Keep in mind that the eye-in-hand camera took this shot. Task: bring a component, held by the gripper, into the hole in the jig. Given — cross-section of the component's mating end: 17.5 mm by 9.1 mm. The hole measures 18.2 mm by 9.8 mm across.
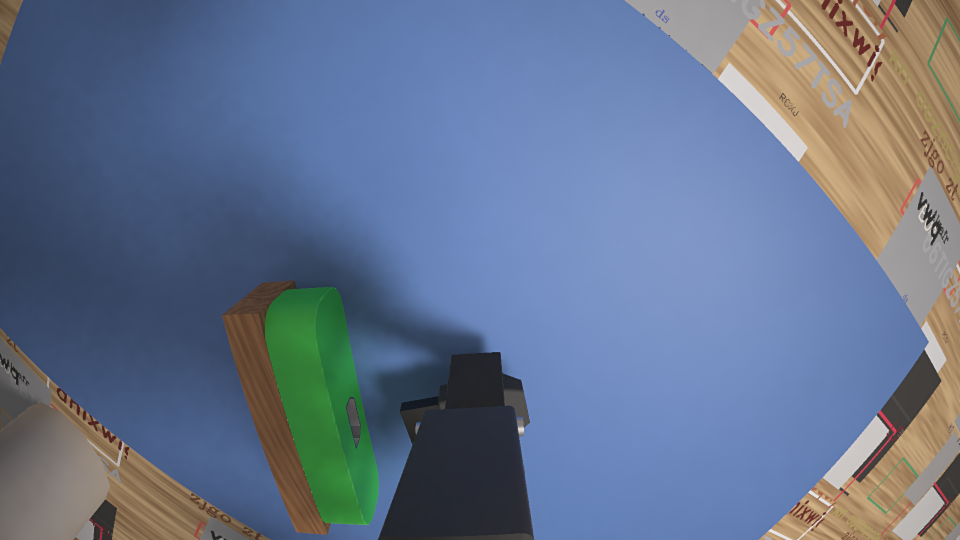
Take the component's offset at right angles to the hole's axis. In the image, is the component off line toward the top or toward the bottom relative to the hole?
Toward the bottom
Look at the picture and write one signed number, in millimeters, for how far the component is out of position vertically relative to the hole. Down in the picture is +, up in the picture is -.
+1.4 mm
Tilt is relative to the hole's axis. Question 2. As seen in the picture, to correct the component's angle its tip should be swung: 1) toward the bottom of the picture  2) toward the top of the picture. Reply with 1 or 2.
2
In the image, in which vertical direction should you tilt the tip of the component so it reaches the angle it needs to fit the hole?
Up
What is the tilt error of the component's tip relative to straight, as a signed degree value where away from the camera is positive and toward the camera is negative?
+3.9°
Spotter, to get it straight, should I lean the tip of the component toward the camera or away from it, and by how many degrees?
Toward the camera, 3.9°
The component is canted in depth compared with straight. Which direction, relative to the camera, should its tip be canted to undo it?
Toward the camera
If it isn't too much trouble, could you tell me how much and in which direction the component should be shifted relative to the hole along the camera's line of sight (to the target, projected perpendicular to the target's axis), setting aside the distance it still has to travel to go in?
2.1 mm away from the camera
